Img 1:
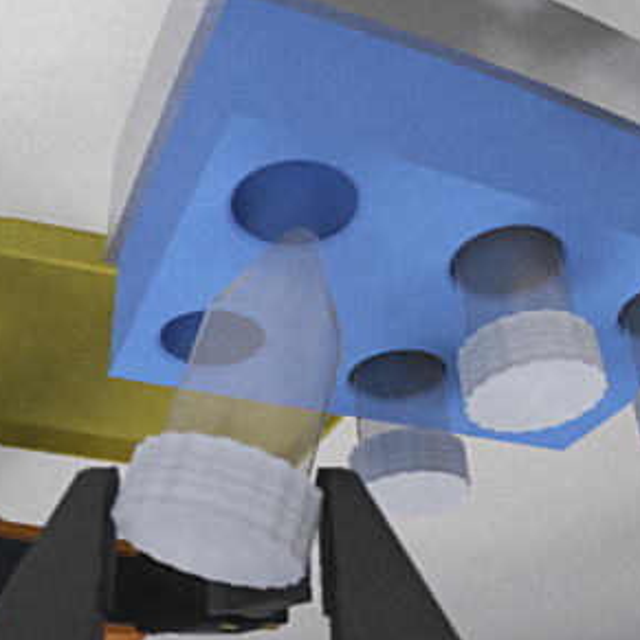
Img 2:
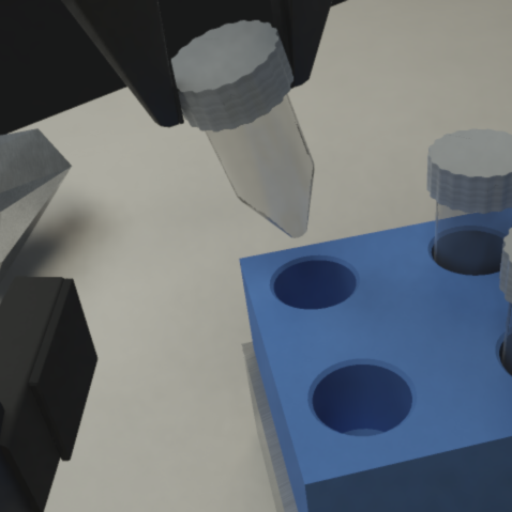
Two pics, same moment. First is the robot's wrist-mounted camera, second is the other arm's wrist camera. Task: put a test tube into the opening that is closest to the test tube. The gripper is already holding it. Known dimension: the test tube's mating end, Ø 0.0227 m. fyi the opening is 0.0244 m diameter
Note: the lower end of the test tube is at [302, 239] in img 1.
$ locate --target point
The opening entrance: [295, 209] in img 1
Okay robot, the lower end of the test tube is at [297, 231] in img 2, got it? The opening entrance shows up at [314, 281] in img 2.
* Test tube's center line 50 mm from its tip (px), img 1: [222, 500]
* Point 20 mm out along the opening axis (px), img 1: [300, 294]
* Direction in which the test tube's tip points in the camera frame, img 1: [0.27, -0.82, 0.50]
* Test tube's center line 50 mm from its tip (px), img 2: [233, 83]
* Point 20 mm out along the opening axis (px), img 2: [309, 223]
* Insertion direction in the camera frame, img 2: [0.08, 0.77, 0.64]
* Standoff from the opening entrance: 14 mm
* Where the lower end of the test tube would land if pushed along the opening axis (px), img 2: [301, 269]
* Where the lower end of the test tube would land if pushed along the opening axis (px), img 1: [298, 182]

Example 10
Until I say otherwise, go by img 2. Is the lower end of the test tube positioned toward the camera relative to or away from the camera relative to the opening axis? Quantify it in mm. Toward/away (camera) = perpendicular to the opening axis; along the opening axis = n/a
Away, 7 mm

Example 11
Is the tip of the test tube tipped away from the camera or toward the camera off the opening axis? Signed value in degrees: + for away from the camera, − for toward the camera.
9

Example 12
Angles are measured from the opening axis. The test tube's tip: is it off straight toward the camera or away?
Away, by 9°.

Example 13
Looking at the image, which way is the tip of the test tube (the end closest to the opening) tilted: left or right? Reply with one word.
right

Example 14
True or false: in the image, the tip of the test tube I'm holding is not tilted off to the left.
True
